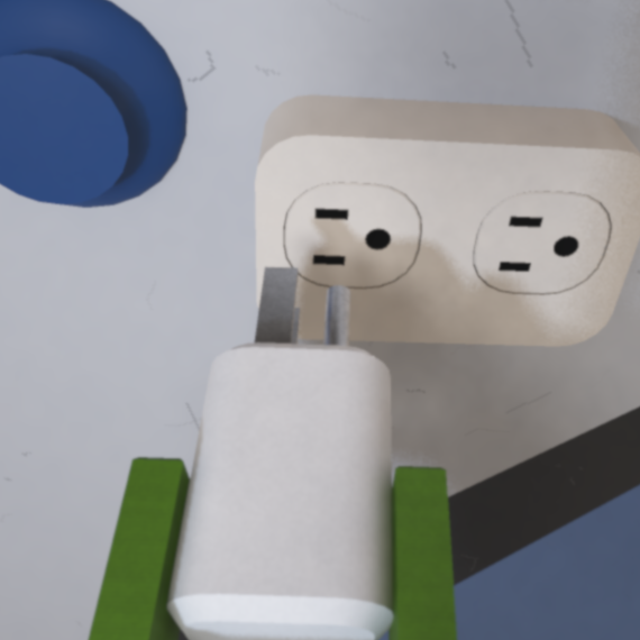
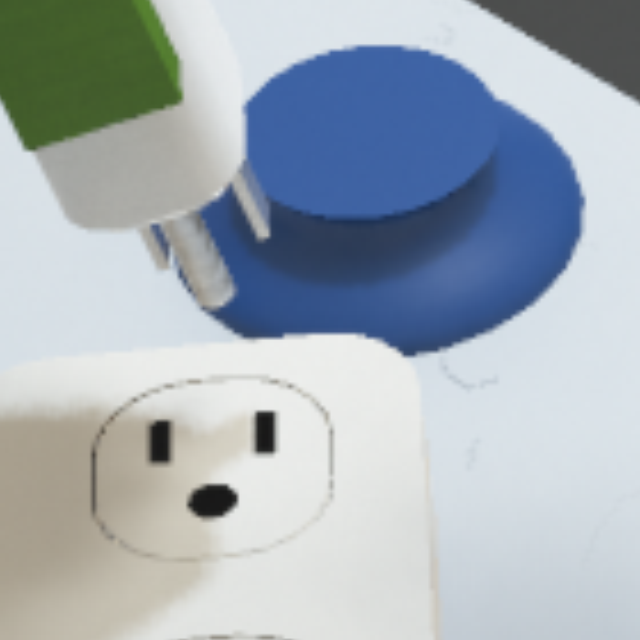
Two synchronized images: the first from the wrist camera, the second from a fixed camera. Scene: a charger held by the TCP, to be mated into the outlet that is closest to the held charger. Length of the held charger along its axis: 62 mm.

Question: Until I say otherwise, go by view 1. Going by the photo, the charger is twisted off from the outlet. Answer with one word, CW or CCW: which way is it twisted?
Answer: CCW
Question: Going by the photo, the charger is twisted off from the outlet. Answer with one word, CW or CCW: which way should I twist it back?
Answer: CW
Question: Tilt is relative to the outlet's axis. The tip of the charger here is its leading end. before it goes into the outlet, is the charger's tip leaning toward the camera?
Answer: yes
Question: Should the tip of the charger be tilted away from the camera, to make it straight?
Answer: Yes
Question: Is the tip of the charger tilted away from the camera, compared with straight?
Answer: No
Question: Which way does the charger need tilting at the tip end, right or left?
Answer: Left
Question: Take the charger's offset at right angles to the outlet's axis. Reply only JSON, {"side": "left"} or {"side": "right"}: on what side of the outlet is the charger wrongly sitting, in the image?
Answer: {"side": "left"}
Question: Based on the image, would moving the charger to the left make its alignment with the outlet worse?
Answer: Yes
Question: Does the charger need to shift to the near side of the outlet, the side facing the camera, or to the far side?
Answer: far
